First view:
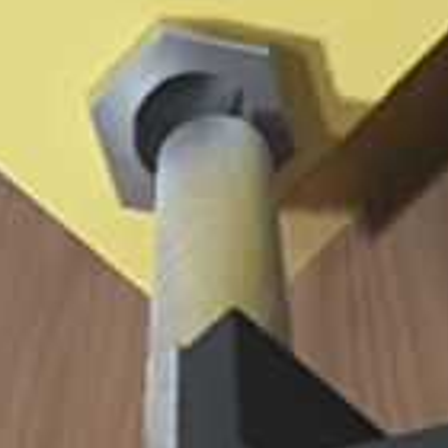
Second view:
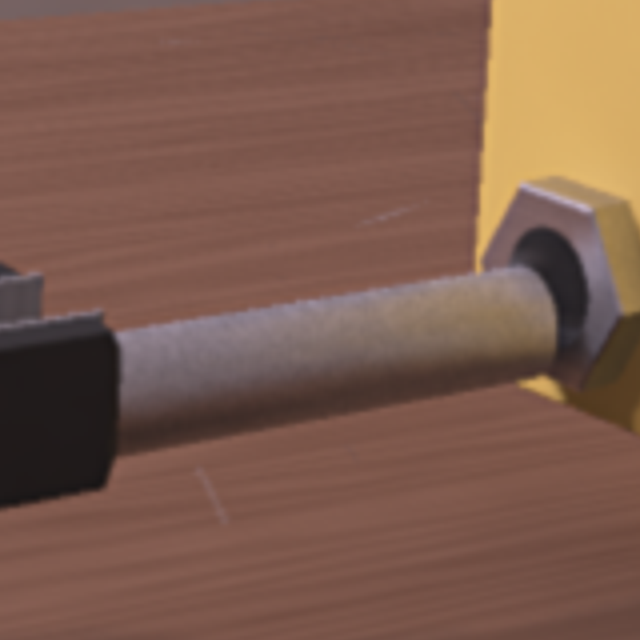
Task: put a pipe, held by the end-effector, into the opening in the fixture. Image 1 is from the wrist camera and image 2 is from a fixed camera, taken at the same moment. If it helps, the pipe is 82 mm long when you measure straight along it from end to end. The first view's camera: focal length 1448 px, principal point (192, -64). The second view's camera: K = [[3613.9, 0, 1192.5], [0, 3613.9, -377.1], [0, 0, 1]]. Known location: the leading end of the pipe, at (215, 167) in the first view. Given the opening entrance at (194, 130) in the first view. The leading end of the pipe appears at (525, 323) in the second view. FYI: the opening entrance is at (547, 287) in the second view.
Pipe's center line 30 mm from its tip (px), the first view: (219, 304)

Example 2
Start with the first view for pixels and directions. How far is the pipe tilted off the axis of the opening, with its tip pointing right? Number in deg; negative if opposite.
6.7

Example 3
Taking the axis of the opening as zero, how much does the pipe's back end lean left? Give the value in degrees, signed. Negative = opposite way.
6.7

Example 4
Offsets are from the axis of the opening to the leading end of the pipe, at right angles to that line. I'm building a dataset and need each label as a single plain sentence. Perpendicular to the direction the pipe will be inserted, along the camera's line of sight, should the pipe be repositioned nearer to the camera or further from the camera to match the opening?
It should be repositioned nearer to the camera.

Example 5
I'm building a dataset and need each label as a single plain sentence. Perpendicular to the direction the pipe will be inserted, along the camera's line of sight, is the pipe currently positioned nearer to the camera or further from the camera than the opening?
It is positioned further from the camera.

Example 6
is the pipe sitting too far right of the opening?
yes

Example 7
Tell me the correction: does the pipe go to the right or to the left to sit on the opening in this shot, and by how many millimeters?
To the left, 1.2 millimeters

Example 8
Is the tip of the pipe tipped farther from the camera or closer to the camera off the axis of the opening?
Closer

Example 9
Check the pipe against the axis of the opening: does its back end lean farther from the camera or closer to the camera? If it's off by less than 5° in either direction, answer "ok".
ok
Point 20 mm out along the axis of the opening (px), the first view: (212, 193)
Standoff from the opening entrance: 2.1 mm
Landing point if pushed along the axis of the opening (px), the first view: (213, 161)
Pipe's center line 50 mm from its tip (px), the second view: (139, 391)
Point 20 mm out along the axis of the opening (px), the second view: (415, 318)
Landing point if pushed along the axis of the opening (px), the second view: (538, 319)
